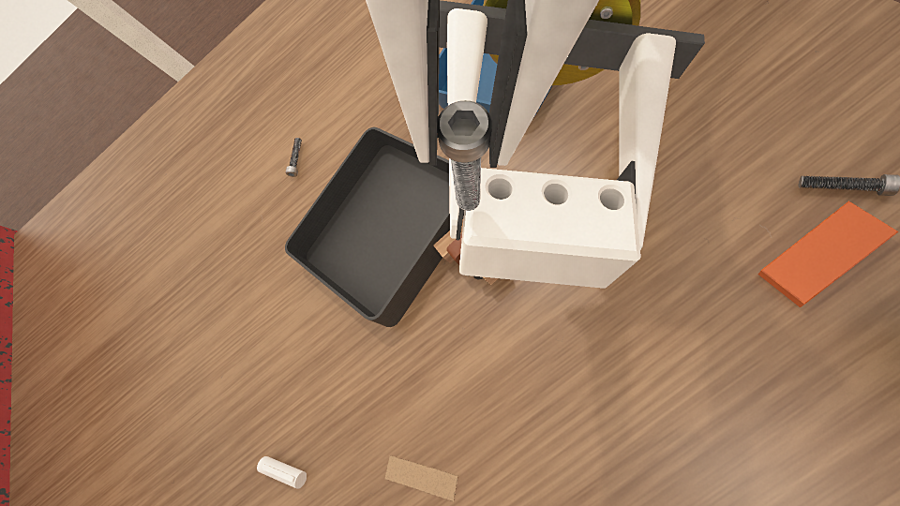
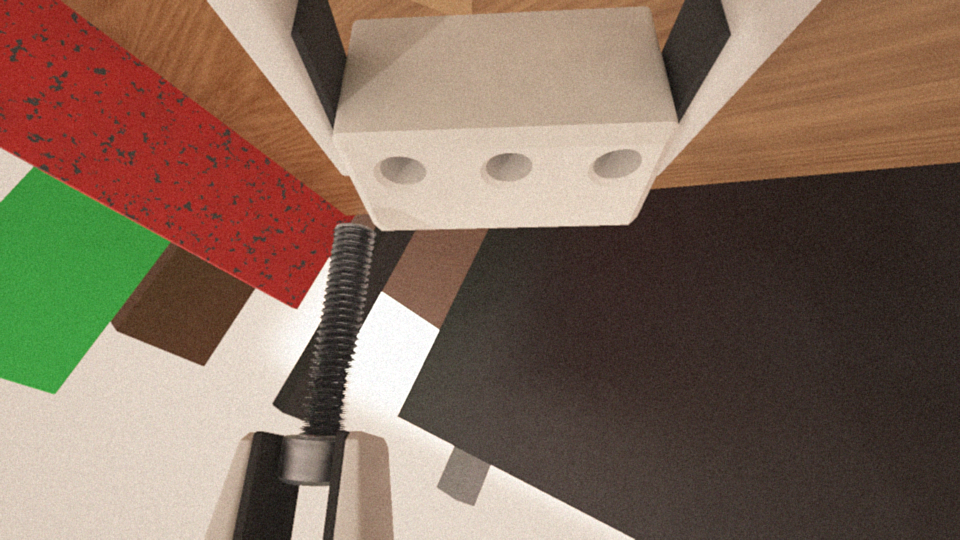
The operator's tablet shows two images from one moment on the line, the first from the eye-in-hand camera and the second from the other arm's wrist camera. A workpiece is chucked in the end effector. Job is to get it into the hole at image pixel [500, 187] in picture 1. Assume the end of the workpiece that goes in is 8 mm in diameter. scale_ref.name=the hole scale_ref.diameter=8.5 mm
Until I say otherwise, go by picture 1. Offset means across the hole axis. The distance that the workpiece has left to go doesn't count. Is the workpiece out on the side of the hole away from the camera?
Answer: No
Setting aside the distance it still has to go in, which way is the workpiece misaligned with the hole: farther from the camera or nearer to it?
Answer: Nearer
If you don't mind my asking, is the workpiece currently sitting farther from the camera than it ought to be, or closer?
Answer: closer
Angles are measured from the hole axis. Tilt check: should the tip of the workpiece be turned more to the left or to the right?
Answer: left
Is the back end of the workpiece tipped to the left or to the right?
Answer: left
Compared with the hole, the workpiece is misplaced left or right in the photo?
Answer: Left
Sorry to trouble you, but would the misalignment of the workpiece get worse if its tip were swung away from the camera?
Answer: Yes
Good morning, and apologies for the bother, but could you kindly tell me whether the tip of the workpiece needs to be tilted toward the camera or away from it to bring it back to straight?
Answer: Toward
